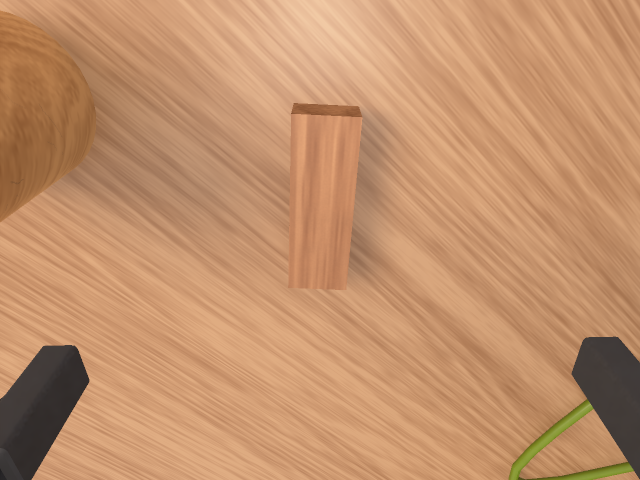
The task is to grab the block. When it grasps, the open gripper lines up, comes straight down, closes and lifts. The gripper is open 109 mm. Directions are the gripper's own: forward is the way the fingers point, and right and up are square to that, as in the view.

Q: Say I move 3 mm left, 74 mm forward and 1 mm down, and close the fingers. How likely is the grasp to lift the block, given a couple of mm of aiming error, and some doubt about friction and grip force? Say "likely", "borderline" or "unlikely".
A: borderline

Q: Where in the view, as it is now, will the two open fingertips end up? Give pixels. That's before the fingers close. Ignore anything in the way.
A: [169, 218] and [466, 212]

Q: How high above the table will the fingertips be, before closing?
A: 17 mm
